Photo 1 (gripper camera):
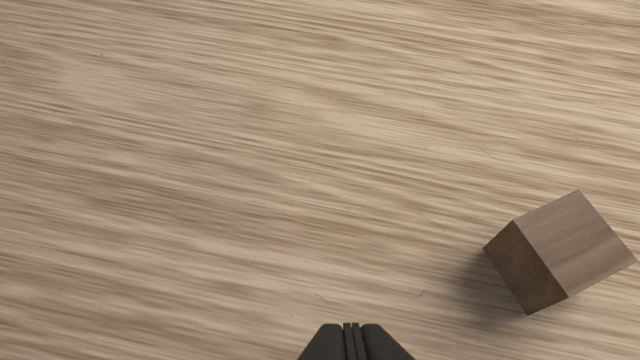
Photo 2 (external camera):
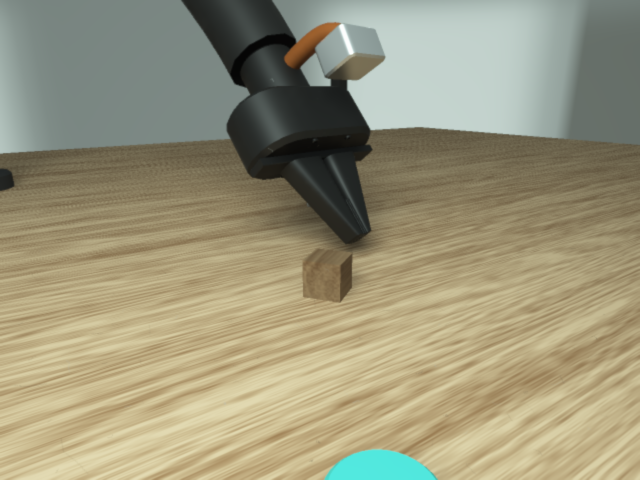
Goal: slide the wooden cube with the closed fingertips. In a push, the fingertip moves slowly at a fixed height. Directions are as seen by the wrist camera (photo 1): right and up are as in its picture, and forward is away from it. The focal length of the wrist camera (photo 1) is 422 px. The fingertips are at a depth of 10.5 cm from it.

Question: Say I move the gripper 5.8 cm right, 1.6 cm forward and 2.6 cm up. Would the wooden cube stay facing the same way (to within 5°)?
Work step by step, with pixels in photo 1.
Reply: The push goes from [349, 352] to [550, 238].
In photo 1, it goes mostly right.
The center of mass is at [552, 254]. Projected to the push's height, it's at [557, 250].
The push's line passes above the center of mass.
Pushing right, above the center of mass, turns it clockwise.
Answer: No

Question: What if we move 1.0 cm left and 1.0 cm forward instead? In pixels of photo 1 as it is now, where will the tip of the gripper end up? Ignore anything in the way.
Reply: [309, 336]

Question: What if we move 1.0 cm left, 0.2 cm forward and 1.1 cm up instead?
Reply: [309, 305]
